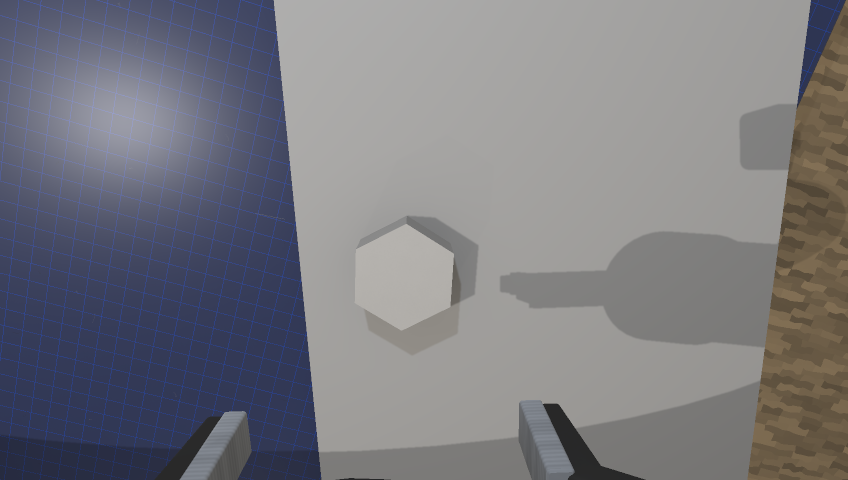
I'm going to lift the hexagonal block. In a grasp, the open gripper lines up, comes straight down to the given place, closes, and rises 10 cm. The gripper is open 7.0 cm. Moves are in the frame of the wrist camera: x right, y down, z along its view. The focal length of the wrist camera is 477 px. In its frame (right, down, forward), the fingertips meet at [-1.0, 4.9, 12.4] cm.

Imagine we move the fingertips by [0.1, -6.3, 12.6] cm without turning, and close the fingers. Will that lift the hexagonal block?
No.

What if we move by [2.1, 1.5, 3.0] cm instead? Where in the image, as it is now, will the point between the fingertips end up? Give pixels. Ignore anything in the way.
[456, 435]
